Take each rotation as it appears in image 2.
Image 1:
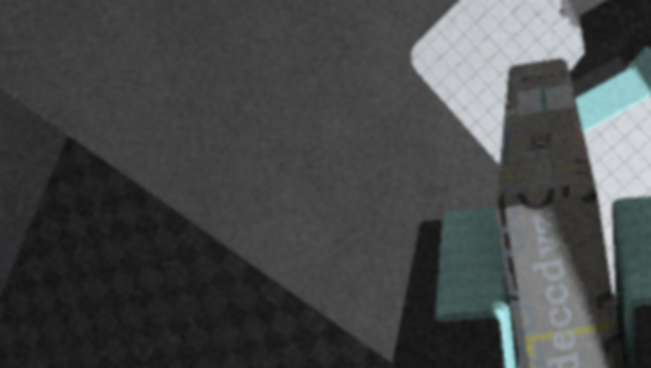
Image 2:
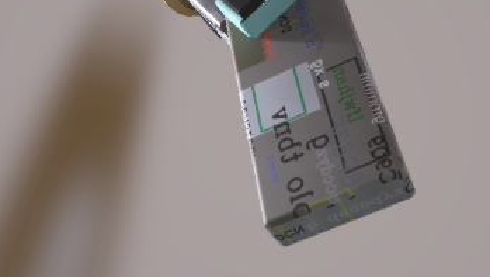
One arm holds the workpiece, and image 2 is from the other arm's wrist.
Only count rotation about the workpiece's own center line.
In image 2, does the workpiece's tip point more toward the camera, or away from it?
Toward
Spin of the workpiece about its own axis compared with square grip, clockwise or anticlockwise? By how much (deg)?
Clockwise, 5 deg
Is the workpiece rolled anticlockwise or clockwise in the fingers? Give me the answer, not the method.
Clockwise
